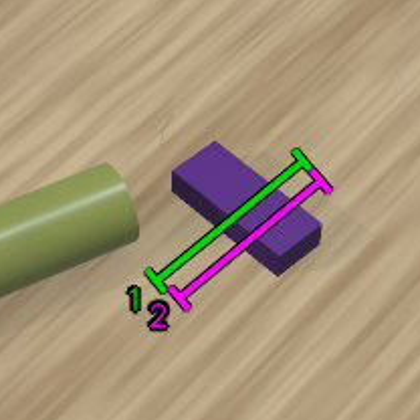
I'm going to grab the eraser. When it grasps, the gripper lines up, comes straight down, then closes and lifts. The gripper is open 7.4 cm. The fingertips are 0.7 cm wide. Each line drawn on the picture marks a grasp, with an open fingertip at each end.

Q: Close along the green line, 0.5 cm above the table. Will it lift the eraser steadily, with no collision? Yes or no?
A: Yes
